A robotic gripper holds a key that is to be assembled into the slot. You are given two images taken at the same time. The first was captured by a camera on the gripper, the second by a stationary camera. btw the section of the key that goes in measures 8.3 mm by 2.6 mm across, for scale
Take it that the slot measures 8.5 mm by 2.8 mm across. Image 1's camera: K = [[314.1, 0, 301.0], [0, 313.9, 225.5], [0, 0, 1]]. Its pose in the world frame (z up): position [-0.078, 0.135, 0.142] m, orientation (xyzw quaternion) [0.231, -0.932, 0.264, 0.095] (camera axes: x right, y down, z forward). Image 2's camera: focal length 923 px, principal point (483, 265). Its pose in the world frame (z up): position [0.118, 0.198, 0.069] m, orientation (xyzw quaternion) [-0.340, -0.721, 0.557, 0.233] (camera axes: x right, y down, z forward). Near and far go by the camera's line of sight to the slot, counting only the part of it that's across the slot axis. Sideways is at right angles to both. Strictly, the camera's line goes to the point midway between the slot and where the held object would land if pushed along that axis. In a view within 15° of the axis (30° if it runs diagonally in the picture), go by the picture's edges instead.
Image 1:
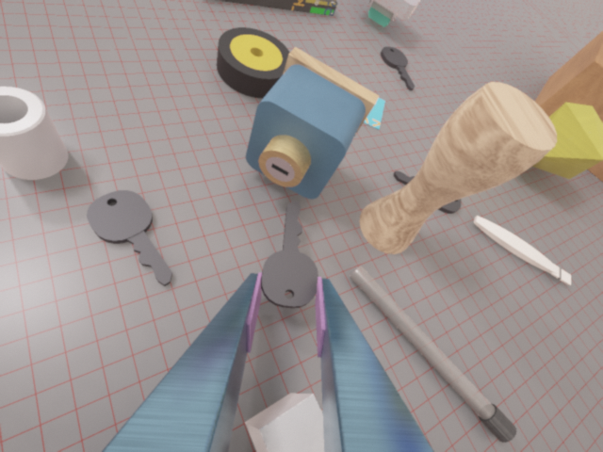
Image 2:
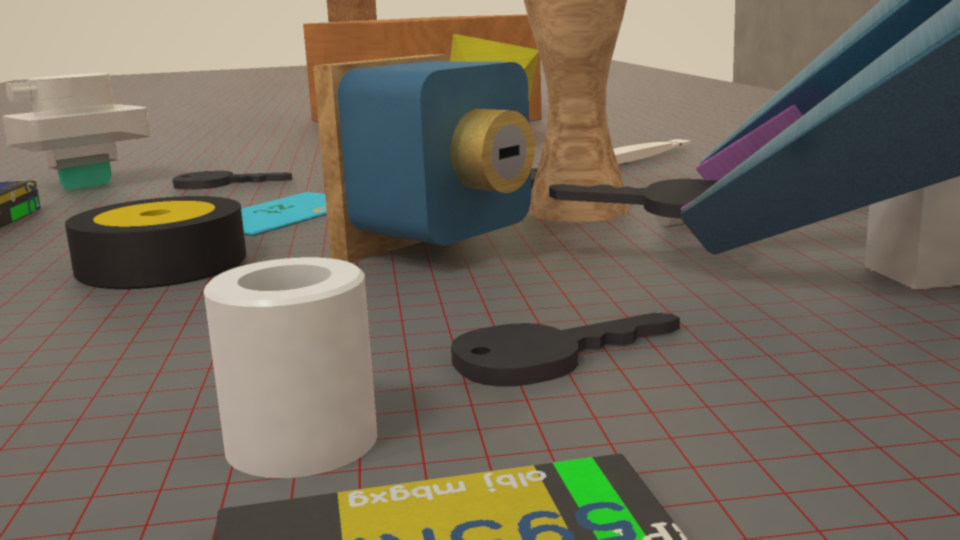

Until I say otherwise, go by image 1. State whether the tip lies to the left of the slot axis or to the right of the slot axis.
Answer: right

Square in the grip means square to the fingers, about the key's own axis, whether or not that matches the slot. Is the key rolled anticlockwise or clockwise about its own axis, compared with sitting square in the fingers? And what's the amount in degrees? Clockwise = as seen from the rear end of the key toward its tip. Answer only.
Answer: 9° clockwise

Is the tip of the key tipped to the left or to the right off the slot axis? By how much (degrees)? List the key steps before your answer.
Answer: Tip at (295, 202)
50 mm back along its center line: (287, 306)
If it were straight, that would be at (246, 292)
The difference has a component of 43.6 px to the right
At about 2.47 px/mm, that's 43.6 / 2.47 = 17.7 mm
Its rear end leans asin(17.7 / 50) = 21° that way, so its tip points to the left
Final answer: 21° left

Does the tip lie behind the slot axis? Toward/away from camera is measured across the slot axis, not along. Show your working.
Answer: Image 1: tip at (295, 202), slot at (280, 169)
Image 2: tip at (550, 190), slot at (509, 152)
Let g be the gap along the axis, d the offset away from image 1's camera, and s the offset to the right in image 1
s ≈ 13.9 mm
In image 1 it looks 9.0 mm out along the axis: 0.77 g + 0.63 d - 0.04 s = 9.0
In image 2 it looks 9.4 mm across the axis (down is positive): 0.99 d - 0.15 s = 9.4
Solving: g = 2.9 mm, d = 11.6 mm
Final answer: yes

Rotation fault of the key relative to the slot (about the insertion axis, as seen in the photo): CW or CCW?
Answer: CCW

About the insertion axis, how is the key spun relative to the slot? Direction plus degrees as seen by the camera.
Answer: CCW 4°

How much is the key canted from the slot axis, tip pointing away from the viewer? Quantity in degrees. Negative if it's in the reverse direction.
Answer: 0
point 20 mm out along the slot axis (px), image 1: (260, 201)
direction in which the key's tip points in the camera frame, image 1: [0.05, -0.88, 0.46]
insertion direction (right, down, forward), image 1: [0.38, -0.75, 0.54]
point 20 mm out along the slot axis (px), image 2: (571, 157)
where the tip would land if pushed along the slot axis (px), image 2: (541, 189)
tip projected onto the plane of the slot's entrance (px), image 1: (297, 198)

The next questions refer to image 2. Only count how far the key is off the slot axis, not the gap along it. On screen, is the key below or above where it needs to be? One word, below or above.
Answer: below

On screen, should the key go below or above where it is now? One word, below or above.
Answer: above
